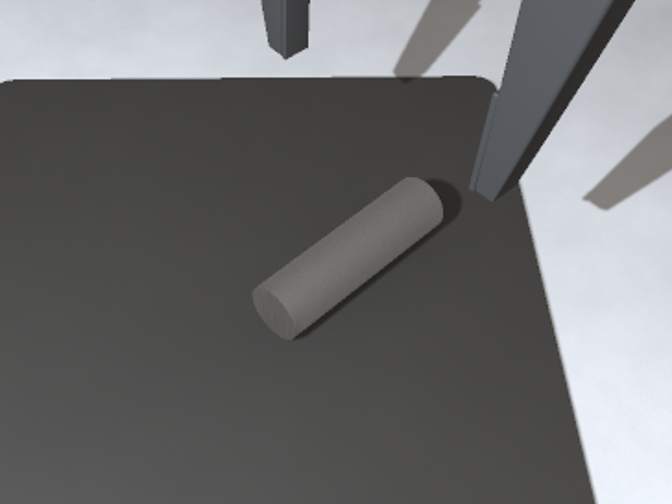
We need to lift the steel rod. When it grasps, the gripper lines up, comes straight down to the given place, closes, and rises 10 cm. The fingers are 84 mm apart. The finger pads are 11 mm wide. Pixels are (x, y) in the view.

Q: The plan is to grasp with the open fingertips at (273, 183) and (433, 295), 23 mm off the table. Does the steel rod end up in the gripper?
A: No
